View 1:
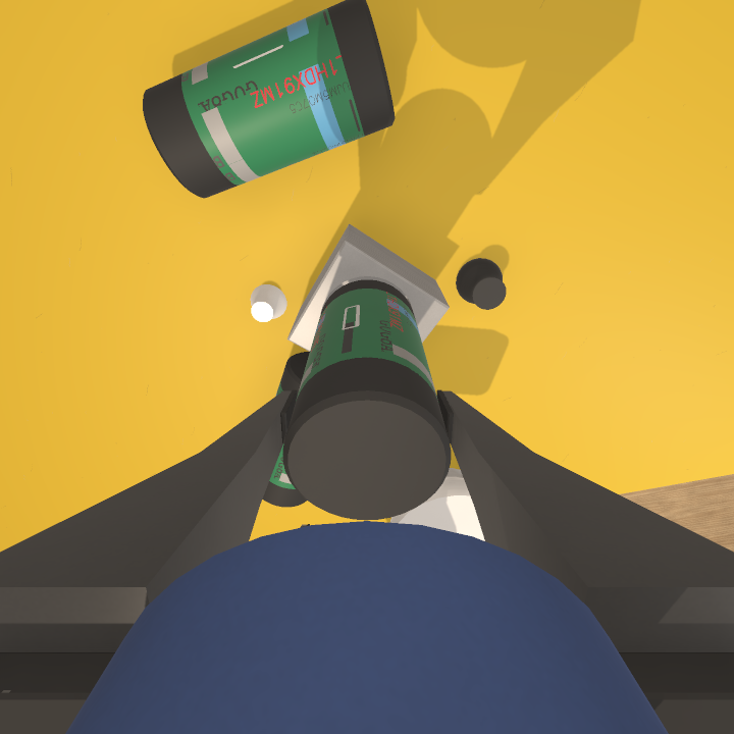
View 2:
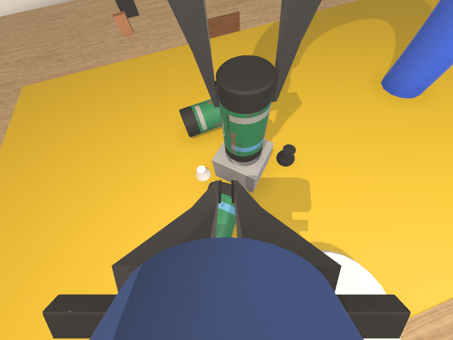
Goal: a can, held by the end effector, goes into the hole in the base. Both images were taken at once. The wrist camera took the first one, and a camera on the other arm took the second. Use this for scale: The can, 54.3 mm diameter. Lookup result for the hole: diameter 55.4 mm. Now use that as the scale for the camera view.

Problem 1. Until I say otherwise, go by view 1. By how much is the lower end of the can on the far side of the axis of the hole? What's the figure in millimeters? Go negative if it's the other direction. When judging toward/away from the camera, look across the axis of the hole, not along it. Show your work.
View 1: leading end at [367, 325], hole at [367, 322]
View 2: leading end at [243, 147], hole at [243, 150]
Let g be the gap along the axis, d the offset away from view 1's camera, and s the offset to the right in view 1
s ≈ 0.1 mm
In view 1 it looks 1.4 mm out along the axis: 0.38 g + 0.92 d = 1.4
In view 2 it looks 4.7 mm out along the axis: 0.56 g - 0.82 d + 0.11 s = 4.7
Solving: g = 6.6 mm, d = -1.2 mm
=> -1.2
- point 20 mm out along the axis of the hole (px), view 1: [367, 336]
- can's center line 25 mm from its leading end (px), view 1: [367, 343]
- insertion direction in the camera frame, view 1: [0.00, -0.48, 0.88]
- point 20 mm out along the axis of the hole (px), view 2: [243, 142]
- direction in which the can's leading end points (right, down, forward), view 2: [0.07, 0.46, 0.89]
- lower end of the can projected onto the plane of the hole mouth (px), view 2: [243, 149]
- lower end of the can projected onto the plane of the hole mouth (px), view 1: [367, 320]
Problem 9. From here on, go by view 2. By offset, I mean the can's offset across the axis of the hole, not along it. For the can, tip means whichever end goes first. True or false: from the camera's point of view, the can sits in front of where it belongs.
False
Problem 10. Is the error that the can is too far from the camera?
Yes
